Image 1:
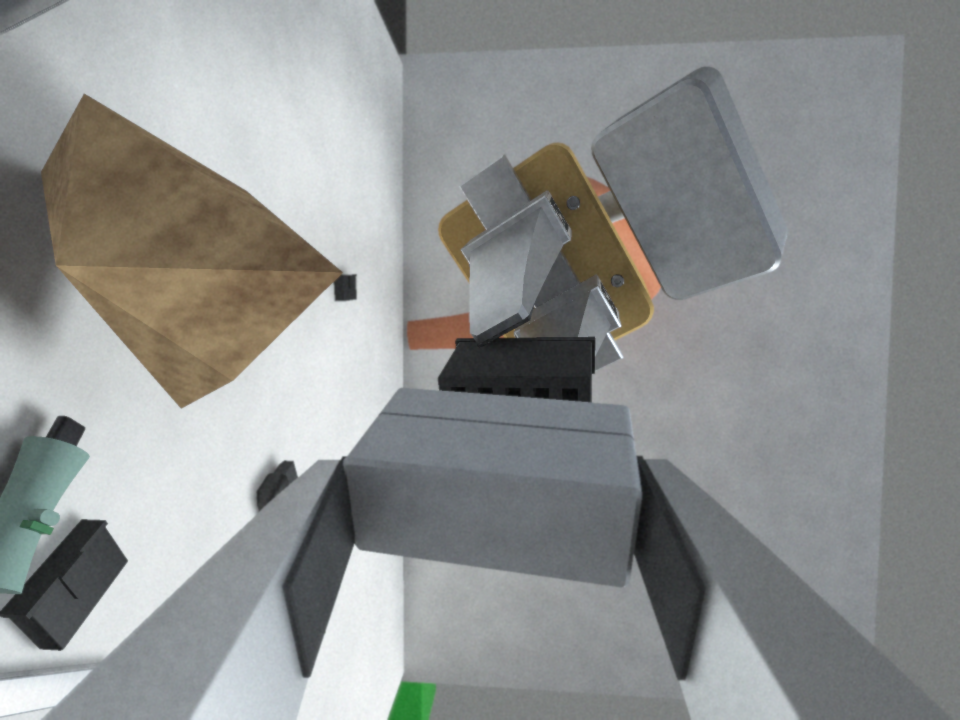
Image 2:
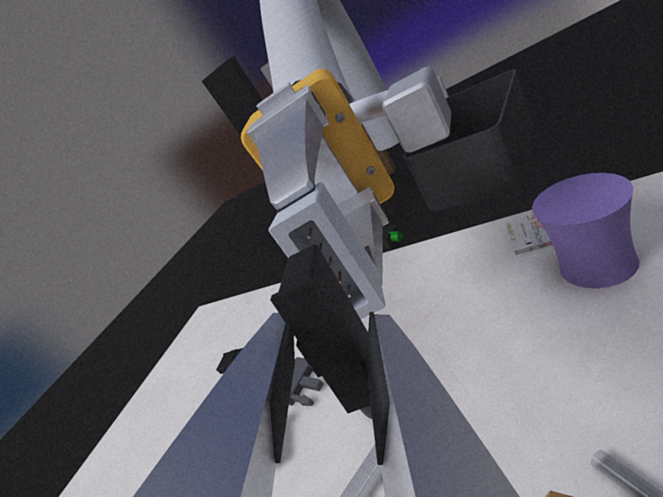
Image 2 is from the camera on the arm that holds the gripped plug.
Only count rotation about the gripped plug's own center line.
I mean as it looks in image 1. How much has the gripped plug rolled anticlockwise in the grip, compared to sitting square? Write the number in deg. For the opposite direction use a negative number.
-28
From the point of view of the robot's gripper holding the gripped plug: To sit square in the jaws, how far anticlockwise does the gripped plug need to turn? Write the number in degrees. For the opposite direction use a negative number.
-28
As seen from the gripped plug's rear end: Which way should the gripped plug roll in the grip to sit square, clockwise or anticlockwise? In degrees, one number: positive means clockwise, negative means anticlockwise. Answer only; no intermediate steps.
28
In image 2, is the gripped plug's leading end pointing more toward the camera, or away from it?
Away
